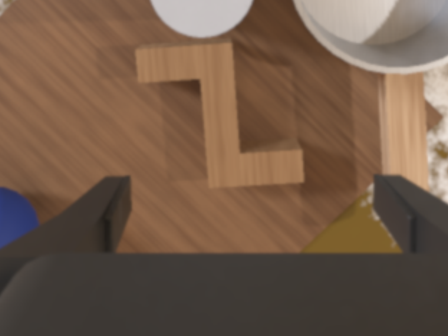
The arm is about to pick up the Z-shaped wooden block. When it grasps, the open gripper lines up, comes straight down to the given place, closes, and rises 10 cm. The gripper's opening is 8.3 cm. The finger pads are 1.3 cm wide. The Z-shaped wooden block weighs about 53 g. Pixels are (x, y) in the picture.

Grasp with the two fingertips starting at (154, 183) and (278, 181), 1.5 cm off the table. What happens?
A finger hits the Z-shaped wooden block on the way in.
